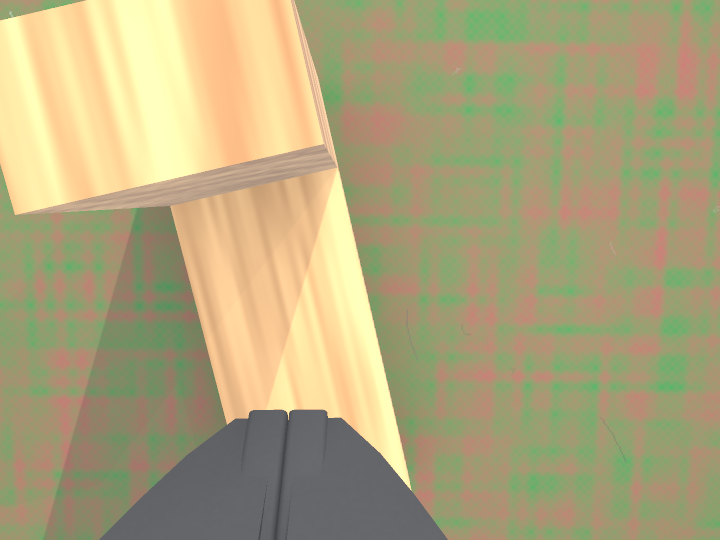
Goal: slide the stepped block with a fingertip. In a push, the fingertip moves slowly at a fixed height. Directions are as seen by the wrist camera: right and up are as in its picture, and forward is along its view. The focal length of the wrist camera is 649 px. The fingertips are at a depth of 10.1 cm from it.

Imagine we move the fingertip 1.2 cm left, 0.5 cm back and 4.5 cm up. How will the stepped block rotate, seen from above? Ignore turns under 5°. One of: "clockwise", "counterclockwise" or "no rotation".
no rotation

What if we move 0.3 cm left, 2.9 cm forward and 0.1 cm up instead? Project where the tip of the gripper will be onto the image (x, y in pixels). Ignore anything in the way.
[291, 399]

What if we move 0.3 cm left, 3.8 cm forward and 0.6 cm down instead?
[295, 421]
